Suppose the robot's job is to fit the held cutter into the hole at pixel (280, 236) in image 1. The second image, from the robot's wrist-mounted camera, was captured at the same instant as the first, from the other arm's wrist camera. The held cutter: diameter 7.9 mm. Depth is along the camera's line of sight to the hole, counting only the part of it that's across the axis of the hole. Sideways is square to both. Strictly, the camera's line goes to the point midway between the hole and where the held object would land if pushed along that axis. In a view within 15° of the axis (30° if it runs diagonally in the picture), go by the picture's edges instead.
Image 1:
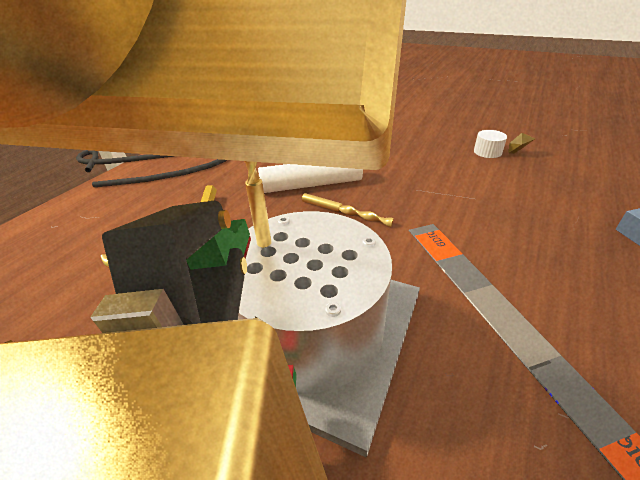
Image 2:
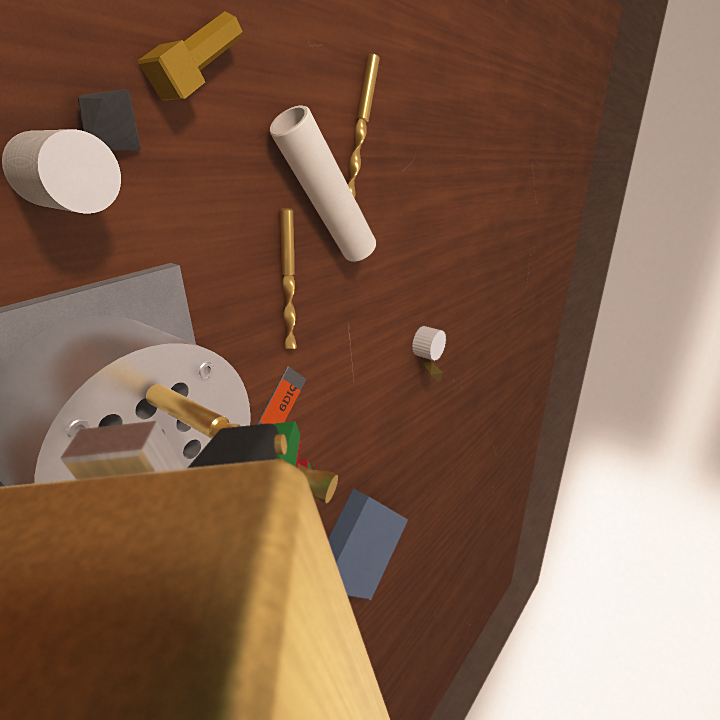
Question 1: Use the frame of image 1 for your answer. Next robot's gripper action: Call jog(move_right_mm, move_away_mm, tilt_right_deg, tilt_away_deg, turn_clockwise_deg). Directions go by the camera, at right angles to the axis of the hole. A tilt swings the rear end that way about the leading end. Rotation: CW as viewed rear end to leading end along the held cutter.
jog(9.3, 5.1, 0, 0, 0)
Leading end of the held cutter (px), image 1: x=264, y=243
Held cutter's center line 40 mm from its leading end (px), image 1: x=252, y=177
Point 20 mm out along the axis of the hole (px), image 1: x=276, y=206
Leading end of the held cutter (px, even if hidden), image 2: x=155, y=393
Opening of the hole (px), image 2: x=178, y=392
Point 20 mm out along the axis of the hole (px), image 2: x=210, y=409
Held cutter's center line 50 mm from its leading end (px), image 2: x=244, y=442
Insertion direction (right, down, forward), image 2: [-0.79, -0.26, 0.56]
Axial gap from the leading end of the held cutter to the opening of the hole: 1.0 mm
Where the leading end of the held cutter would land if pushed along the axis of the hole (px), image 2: x=153, y=392
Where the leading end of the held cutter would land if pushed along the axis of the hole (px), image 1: x=264, y=245
